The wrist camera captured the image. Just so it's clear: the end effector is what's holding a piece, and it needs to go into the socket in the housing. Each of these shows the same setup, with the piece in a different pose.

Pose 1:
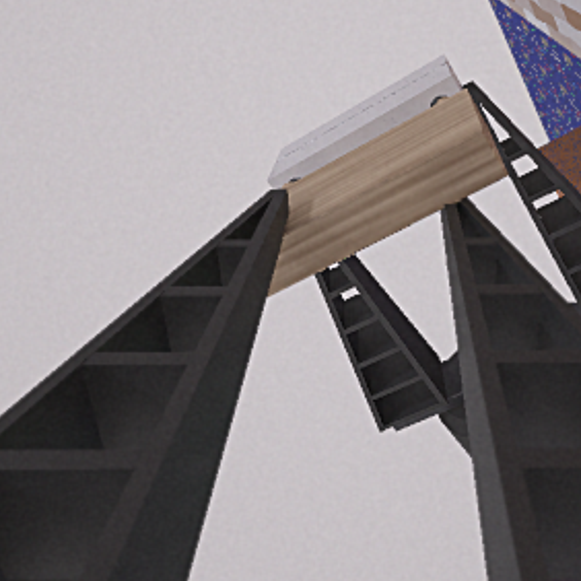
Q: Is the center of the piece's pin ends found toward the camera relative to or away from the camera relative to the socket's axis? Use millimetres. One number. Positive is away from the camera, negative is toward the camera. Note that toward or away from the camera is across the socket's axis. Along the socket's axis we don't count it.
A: -3.2
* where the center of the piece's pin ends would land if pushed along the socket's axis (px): (367, 137)

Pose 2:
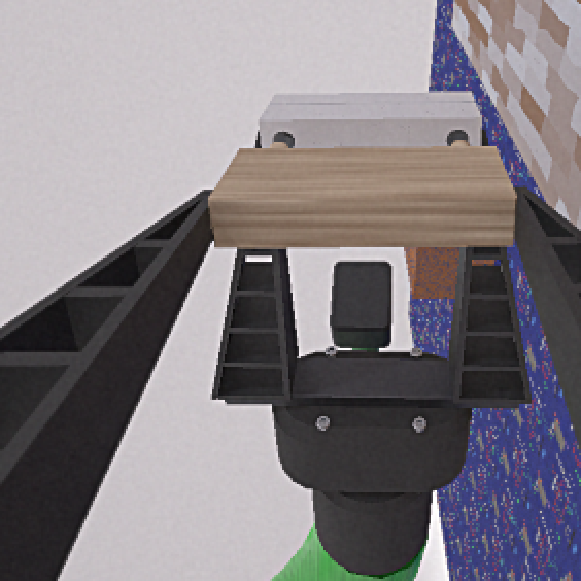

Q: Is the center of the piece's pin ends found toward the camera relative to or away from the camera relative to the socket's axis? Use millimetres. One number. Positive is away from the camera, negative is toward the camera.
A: 0.0
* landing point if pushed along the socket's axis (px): (370, 141)

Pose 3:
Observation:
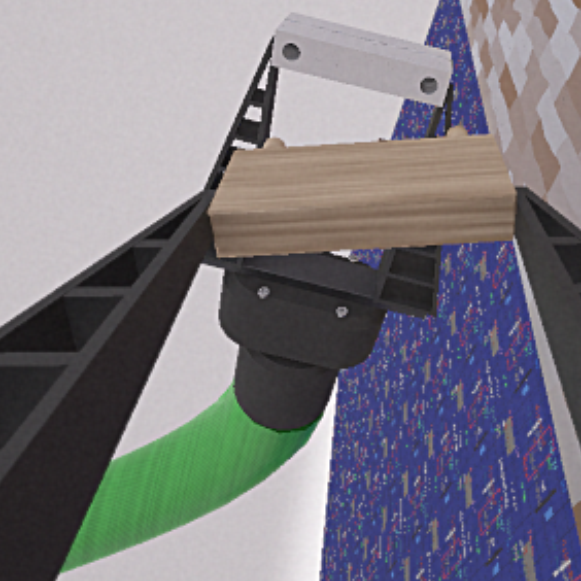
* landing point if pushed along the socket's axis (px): (381, 74)

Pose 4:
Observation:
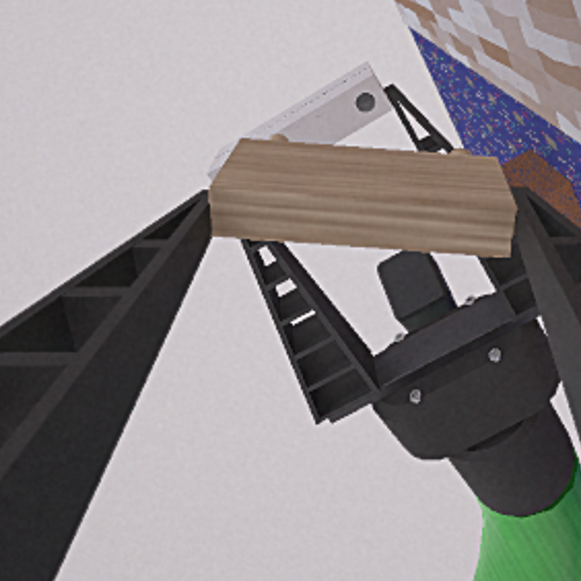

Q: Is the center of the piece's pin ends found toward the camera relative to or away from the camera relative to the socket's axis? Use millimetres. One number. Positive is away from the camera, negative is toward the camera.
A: -5.7
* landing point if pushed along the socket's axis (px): (362, 120)

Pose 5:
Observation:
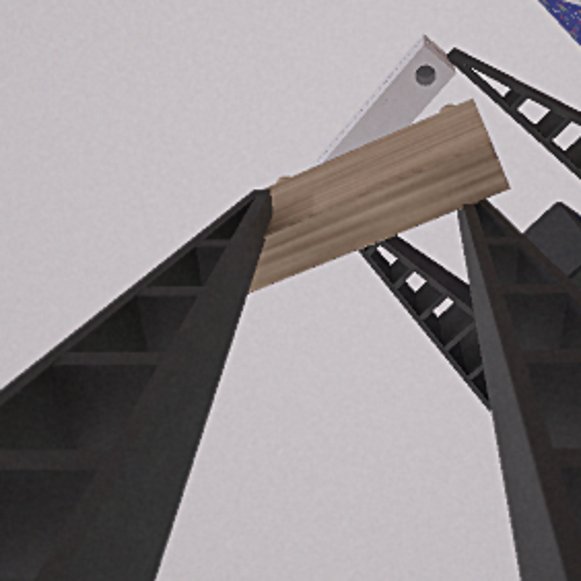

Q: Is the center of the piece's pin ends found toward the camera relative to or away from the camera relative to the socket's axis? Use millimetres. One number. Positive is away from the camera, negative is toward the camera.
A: -3.0
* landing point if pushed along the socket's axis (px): (373, 124)
